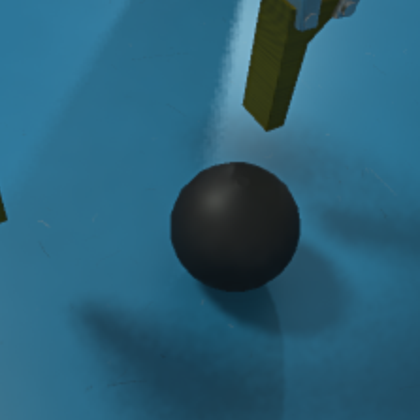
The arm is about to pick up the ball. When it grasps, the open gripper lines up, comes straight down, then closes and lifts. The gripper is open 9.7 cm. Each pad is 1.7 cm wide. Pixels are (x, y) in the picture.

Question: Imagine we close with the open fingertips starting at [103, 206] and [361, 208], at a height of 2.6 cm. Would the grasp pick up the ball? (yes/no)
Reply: yes
